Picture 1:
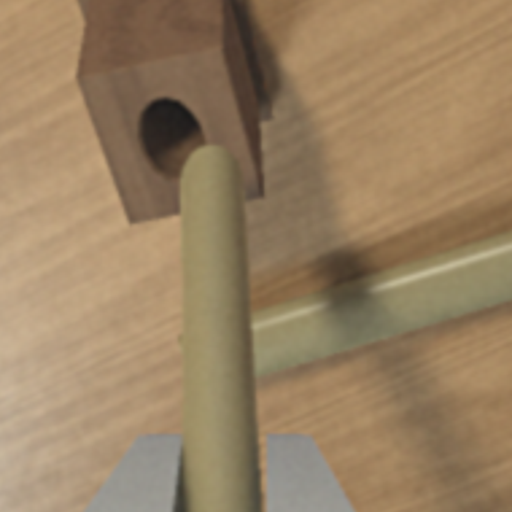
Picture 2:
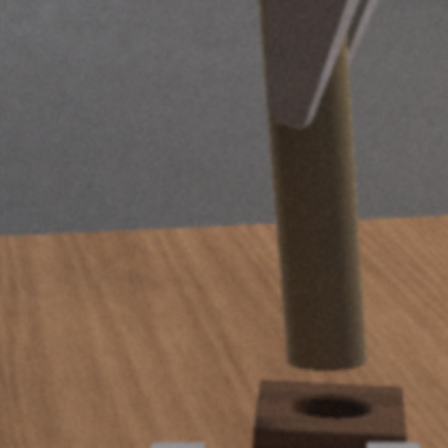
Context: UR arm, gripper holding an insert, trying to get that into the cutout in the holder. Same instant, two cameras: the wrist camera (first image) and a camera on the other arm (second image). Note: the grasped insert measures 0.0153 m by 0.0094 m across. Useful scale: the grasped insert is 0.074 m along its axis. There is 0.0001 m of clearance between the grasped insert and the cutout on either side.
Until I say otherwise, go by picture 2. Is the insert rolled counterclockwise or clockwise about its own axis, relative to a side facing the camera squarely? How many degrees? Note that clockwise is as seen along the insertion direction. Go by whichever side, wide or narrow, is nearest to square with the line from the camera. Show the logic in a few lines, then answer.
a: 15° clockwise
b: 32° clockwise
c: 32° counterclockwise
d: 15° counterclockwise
Across its tip, its midline runs from x=288, y=360 to x=366, y=362
Square to the camera, that would run from x=286, y=364 to x=366, y=358
So it's rolled about 15° clockwise
Answer: a
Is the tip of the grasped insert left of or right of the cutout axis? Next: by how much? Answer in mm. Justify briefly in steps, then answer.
Tip at x=326, y=361, cutout at x=330, y=406
Gap along the axis ≈ 11.9 mm
Pushed straight in, it lands at x=323, y=419
Its miss has a component of 6.3 px left
Scale that way ≈ 5.22 px/mm
Offset = 6.3 / 5.22 = 1.2 mm
Answer: left, 1.2 mm
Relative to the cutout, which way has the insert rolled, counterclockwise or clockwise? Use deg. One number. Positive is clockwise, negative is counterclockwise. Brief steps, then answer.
Across its tip, its midline runs from x=288, y=360 to x=366, y=362
Matched to the cutout, that would run from x=286, y=363 to x=367, y=358
So it's rolled about 13° clockwise
Answer: +13
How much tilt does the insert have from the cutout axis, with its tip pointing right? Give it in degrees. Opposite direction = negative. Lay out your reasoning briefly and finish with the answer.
Tip at x=326, y=361
30 mm back along its center line: x=315, y=207
If it were straight, that would be at x=334, y=207
The difference has a component of 19.0 px left
At about 5.51 px/mm, that's 19.0 / 5.51 = 3.4 mm
Its back end leans asin(3.4 / 30) = 7° that way, so its tip points right
Answer: +7
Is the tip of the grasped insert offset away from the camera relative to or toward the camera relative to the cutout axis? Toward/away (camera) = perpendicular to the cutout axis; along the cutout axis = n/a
toward
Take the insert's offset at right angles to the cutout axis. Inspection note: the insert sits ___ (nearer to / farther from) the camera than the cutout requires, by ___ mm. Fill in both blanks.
Nearer to, 5.9 mm
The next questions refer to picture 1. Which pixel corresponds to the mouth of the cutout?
x=173, y=141
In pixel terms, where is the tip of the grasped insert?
x=212, y=184
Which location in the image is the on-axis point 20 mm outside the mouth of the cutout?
x=170, y=218
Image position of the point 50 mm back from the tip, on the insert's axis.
x=221, y=463
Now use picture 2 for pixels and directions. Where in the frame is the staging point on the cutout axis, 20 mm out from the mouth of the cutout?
x=335, y=309
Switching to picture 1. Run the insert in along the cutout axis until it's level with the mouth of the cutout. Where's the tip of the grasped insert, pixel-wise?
x=212, y=140
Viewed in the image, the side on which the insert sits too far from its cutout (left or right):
Right
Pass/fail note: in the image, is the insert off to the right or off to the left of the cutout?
Off to the right
